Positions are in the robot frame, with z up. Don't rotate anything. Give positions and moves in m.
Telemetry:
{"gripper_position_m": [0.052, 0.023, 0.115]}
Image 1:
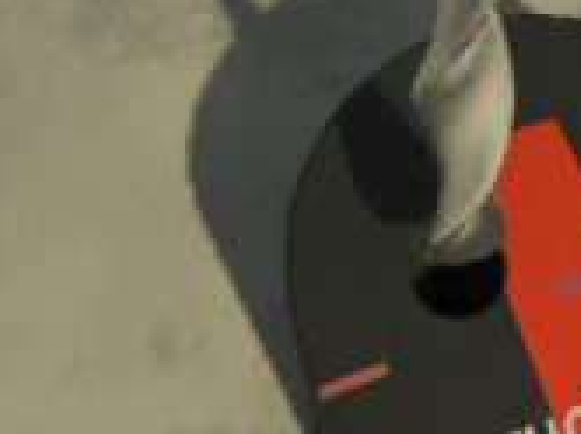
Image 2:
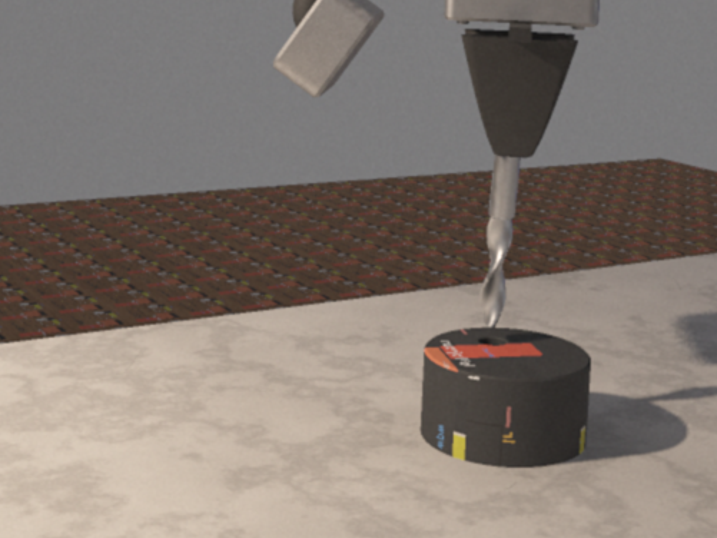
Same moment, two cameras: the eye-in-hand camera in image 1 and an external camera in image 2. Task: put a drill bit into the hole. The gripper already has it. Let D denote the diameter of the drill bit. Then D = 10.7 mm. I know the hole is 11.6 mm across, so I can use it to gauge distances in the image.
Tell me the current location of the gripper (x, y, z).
[0.052, 0.023, 0.115]

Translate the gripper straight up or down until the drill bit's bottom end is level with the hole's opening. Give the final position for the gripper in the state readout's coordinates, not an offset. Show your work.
Now at [0.052, 0.023, 0.115]
Move by [0.000, 0.000, -0.008]
x: 0.052 + 0.000 = 0.052
y: 0.023 + 0.000 = 0.023
z: 0.115 - 0.008 = 0.107
=> [0.052, 0.023, 0.107]
